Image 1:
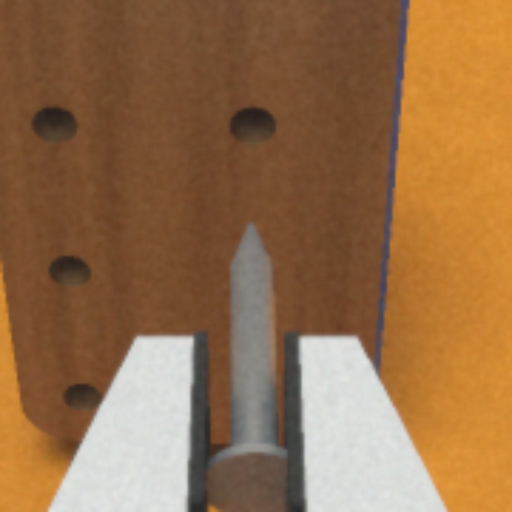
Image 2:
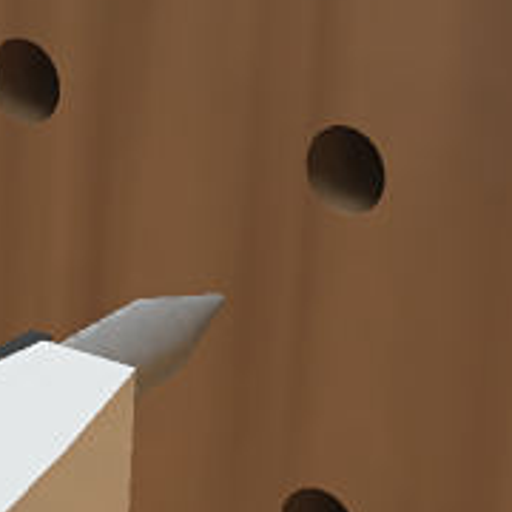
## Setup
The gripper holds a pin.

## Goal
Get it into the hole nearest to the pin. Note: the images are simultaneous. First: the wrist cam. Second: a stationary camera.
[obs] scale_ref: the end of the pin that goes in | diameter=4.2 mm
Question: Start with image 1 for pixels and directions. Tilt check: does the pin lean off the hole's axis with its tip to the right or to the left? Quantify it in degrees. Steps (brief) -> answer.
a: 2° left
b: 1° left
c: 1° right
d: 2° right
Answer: Tip at [251, 225]
30 mm back along its center line: [255, 454]
If it were straight, that would be at [244, 450]
The difference has a component of 10.8 px to the right
At about 11.59 px/mm, that's 10.8 / 11.59 = 0.9 mm
Its tail end leans asin(0.9 / 30) = 2° that way, so its tip points to the left
So: a
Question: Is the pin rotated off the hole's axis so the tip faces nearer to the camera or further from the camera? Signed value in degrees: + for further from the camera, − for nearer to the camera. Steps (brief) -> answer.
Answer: If it were straight, the pin would be seen about 40° from end-on
It's seen about 41° from end-on
Its tail end leans 41 - 40 = 1° further from the camera, so its tip points nearer to the camera
So: -1
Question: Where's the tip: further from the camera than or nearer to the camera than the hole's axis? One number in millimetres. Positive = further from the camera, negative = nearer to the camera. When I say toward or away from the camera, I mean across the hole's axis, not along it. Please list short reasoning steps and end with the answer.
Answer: Image 1: tip at [251, 225], hole at [252, 126]
Image 2: tip at [219, 300], hole at [345, 170]
Let g be the gap along the axis, d the offset away from image 1's camera, and s the offset to the right in image 1
s ≈ 0.1 mm
In image 1 it looks 10.0 mm out along the axis: 0.6 g + 0.8 d = 10.0
In image 2 it looks 3.1 mm across the axis (down is positive): 0.8 d + 0.6 s = 3.1
Solving: g = 11.6 mm, d = 3.8 mm
So: 3.8
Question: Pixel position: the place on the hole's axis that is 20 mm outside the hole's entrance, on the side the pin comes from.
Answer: [249, 252]
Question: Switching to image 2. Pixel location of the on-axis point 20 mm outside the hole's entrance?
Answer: [129, 276]
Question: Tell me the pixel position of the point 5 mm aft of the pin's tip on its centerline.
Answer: [167, 331]
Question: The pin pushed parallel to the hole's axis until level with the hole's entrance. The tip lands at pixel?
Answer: [340, 238]
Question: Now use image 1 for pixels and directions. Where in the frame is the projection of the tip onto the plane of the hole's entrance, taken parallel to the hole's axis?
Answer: [253, 154]
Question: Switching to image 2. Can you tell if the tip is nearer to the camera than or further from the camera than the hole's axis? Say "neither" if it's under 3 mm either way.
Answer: neither
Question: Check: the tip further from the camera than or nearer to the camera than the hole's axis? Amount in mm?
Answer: Further, 2.2 mm
